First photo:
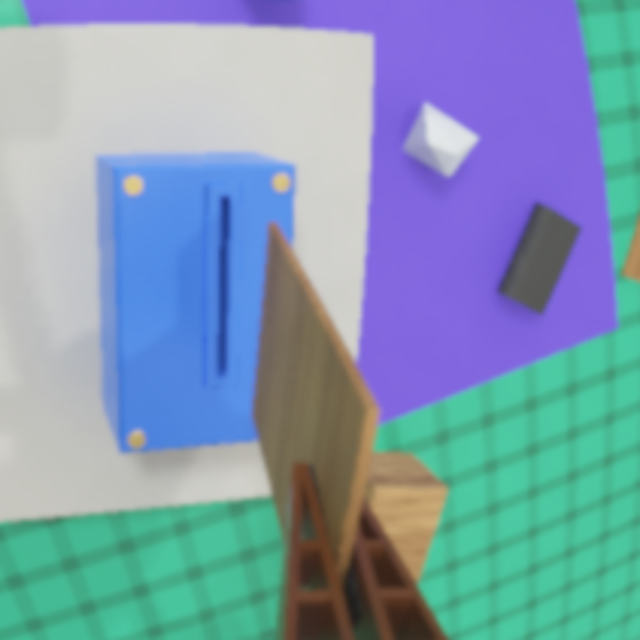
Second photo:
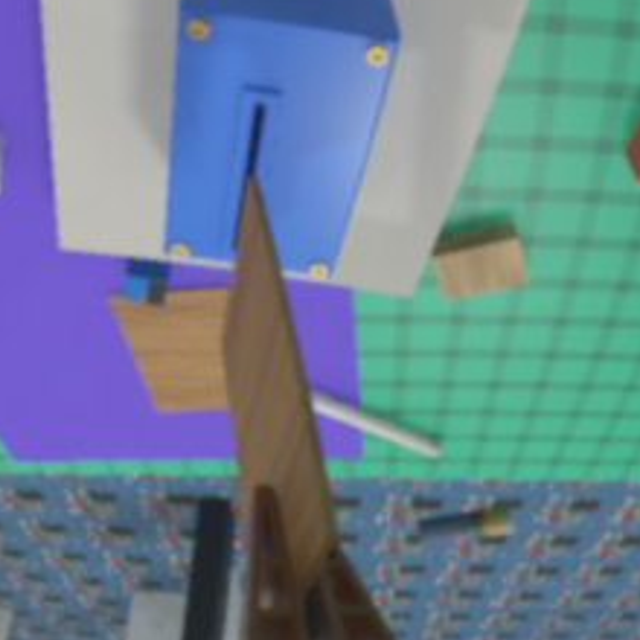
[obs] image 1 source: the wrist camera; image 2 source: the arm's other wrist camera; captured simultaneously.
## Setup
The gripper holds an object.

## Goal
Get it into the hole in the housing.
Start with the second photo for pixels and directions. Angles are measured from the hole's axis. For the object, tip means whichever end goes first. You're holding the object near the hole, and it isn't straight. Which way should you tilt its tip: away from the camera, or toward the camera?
toward

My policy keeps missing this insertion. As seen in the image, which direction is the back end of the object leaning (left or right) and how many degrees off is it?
Right, 10 degrees

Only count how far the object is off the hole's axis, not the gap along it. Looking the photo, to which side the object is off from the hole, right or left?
Left

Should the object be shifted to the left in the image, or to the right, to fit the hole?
It should be shifted to the right.
